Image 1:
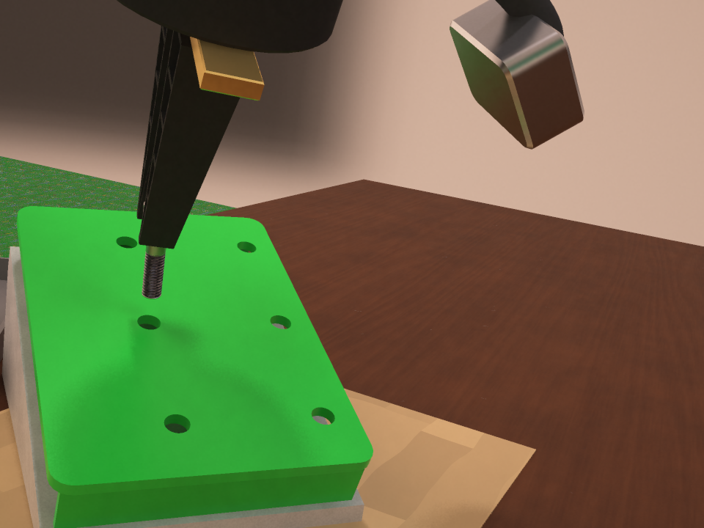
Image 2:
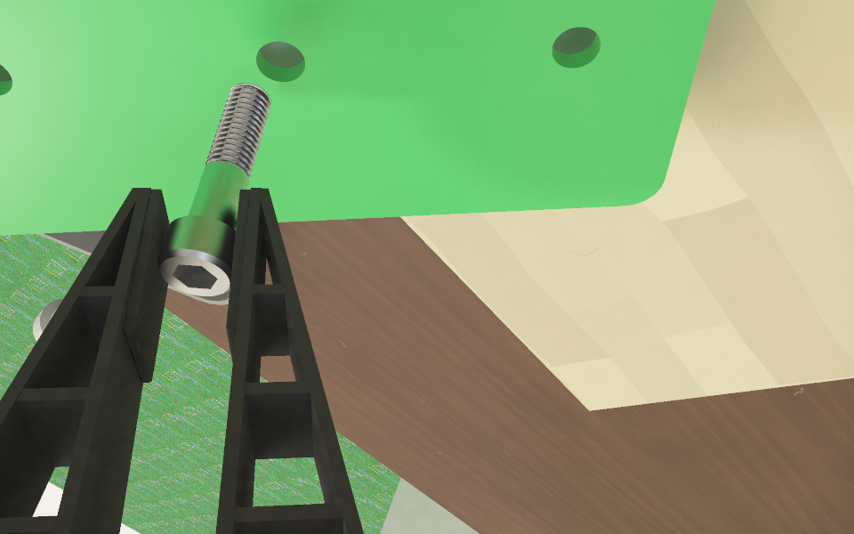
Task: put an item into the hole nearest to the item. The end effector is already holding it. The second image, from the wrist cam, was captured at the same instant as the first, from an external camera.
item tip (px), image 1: [151, 294]
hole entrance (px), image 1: [149, 322]
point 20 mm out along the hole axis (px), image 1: [157, 282]
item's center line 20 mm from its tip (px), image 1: [155, 250]
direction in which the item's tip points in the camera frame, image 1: [-0.19, 0.88, 0.45]
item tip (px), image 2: [250, 98]
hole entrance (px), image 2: [280, 62]
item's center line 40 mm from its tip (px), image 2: [196, 273]
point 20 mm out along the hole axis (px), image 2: [271, 130]
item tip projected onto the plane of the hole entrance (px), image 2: [256, 63]
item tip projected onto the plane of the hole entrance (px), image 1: [147, 315]
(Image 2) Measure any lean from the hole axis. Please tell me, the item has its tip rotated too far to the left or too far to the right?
Too far to the right.
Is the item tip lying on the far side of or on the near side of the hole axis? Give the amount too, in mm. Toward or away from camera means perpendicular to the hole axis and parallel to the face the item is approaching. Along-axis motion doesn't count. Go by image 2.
far side, 1.4 mm
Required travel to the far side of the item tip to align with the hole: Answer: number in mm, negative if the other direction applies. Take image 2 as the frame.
-1.4
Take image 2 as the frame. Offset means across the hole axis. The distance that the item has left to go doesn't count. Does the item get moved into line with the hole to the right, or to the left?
right
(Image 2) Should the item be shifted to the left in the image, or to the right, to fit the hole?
It should be shifted to the right.
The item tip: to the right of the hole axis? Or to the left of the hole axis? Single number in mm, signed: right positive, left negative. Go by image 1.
-1.3
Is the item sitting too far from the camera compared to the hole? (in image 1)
Yes
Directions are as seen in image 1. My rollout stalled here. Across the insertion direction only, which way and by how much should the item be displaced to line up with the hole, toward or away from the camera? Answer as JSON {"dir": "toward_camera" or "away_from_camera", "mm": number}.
{"dir": "toward_camera", "mm": 4.5}
